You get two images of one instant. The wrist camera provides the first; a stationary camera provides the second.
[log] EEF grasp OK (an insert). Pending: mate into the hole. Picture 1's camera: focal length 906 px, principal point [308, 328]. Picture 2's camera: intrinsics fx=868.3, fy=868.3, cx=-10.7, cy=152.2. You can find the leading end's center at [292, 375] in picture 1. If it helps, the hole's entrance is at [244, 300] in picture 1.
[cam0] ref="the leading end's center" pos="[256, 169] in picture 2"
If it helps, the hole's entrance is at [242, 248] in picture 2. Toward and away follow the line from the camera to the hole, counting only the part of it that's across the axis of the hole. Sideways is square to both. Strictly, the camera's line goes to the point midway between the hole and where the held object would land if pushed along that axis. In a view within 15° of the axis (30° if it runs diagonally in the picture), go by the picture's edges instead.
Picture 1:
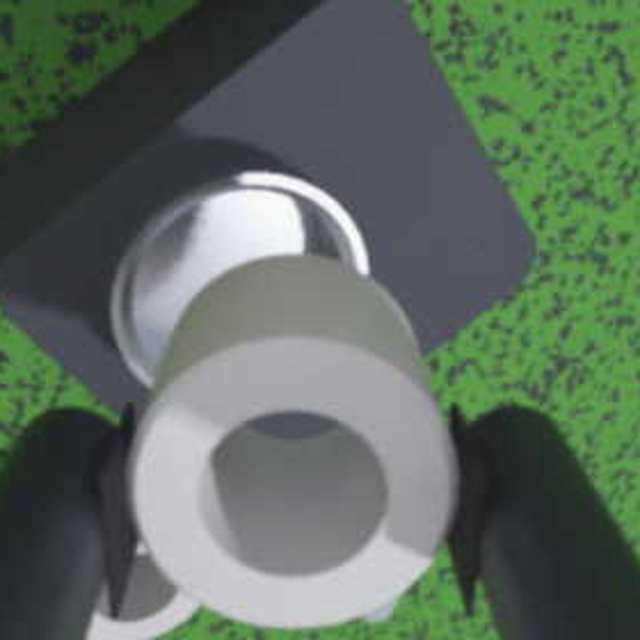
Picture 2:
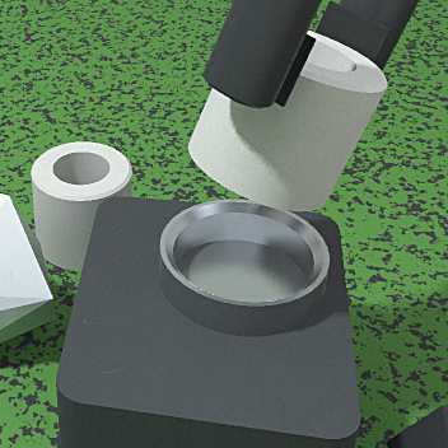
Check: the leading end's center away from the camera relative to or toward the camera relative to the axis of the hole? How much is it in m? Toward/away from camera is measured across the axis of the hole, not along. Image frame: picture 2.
0.000 m
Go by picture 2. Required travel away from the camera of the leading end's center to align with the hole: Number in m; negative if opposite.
0.000
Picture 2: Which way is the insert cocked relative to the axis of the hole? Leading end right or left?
left
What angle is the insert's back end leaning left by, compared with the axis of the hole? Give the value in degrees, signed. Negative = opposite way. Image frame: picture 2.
-17
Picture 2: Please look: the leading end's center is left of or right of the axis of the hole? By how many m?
right, 0.001 m
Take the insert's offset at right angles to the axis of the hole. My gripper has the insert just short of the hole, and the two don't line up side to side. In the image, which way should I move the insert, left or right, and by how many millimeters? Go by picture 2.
Left, 1 mm
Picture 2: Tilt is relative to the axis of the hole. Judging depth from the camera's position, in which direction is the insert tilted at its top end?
Away from the camera's position
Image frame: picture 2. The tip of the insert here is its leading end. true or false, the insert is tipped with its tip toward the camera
true
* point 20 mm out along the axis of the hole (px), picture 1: [284, 366]
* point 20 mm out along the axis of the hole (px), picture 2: [249, 183]
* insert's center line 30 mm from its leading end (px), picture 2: [312, 52]
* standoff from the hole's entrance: 0.024 m
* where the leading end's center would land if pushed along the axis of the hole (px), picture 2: [248, 250]
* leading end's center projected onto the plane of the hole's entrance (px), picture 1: [242, 293]
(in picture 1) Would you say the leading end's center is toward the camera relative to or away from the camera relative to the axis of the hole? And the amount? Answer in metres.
toward, 0.001 m
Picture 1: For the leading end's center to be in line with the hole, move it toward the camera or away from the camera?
away
